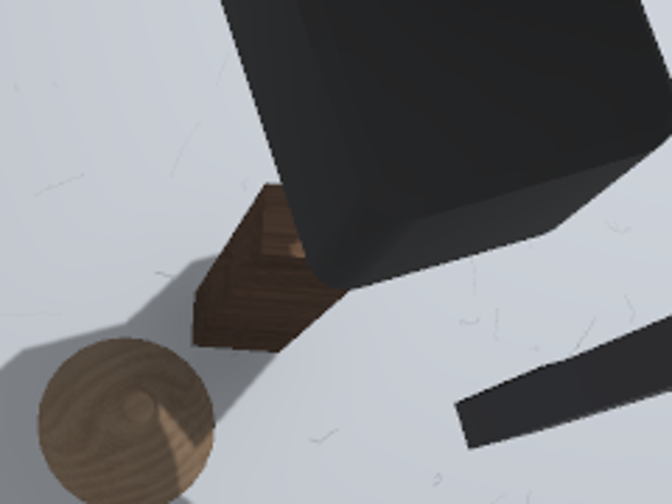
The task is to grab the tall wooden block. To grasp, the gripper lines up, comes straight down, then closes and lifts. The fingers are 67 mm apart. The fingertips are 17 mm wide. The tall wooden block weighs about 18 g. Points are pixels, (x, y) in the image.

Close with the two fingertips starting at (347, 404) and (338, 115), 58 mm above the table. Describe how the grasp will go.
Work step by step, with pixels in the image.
Way in: clear.
The fingers overlap it by 20 mm from their tips.
Width at the pads: 15 mm
Once gripped, the pads press on it head-on.
Weight: about 18 g
Center of mass: (273, 280), 9 mm horizontally from the middle of where it's gripped
The pads can hold that.
Answer: It's held firmly, and lifts cleanly.
